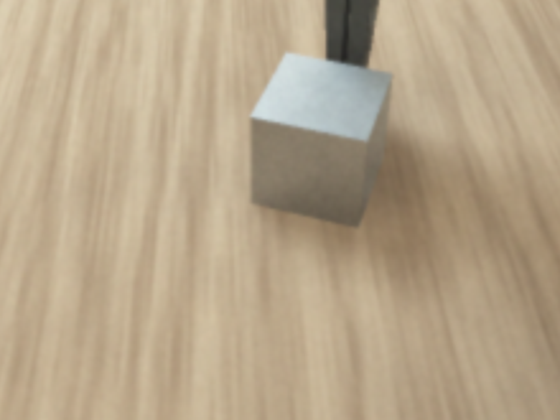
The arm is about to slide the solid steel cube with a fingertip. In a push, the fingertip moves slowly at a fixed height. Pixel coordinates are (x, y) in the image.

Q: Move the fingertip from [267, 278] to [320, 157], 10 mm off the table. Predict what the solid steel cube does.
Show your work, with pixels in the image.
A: In the image, it goes mostly up.
The center of mass is at [321, 138]. Projected to the push's height, it's at [320, 156].
The push's line passes through the center of mass.
Pushing up, through the center of mass, slides it with almost no turn.
Answer: It slides along with almost no turn.
